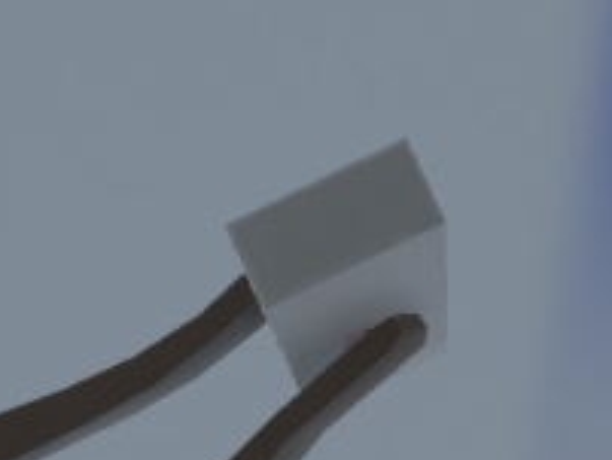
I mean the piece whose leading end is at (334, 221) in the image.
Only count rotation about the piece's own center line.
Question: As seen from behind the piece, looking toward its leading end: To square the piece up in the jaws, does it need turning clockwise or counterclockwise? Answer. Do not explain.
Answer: clockwise
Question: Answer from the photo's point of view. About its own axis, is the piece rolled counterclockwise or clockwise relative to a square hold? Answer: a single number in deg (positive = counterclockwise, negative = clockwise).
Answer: -9
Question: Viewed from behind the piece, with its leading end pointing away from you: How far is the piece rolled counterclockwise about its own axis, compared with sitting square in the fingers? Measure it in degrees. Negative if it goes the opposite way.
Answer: 9
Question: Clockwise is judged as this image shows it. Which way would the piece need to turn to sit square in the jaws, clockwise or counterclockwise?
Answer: counterclockwise
